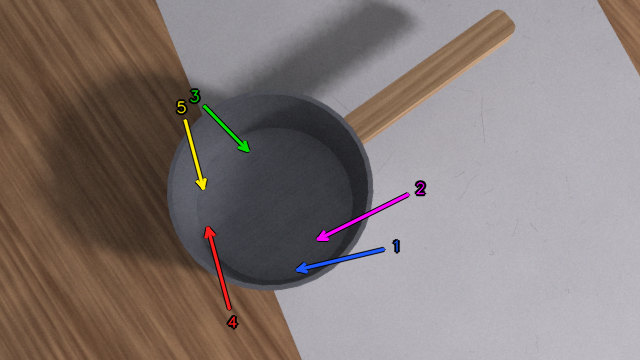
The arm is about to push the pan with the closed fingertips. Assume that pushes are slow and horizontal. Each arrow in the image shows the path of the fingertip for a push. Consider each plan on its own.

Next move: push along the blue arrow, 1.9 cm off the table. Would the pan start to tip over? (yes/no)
no

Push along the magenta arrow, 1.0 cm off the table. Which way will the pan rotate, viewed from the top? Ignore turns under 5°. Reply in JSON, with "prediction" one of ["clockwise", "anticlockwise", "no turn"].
{"prediction": "clockwise"}

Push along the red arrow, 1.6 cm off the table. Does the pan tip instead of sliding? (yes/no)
no
